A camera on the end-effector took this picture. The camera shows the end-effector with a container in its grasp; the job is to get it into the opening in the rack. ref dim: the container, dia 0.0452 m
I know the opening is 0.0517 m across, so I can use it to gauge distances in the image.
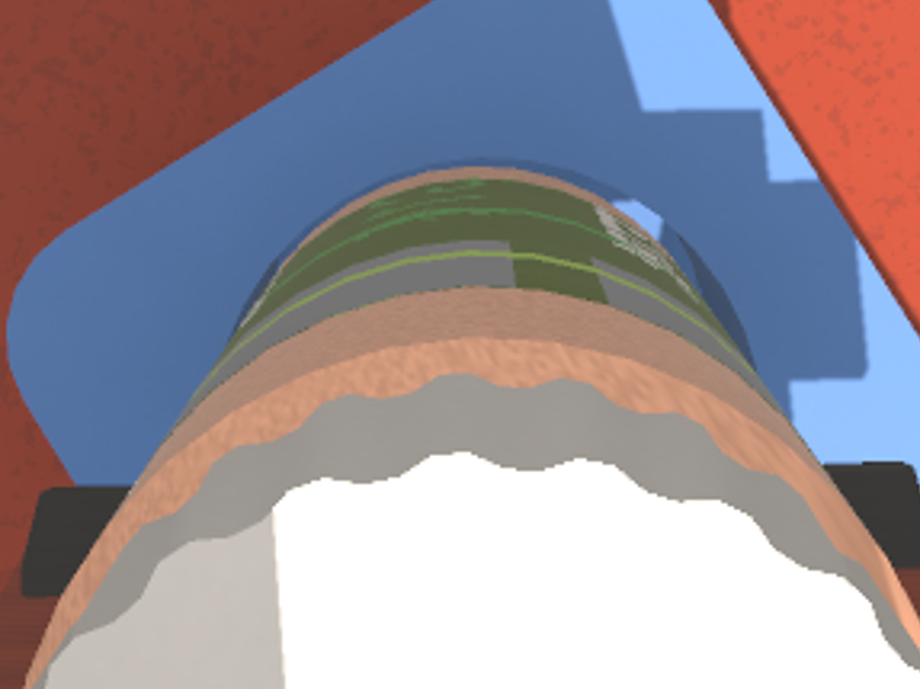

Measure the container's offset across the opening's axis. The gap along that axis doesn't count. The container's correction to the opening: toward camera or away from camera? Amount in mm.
Away from camera, 3.0 mm.
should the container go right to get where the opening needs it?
yes
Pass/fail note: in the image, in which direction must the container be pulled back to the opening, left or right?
Right
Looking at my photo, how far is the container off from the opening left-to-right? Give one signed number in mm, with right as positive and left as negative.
-0.7 mm
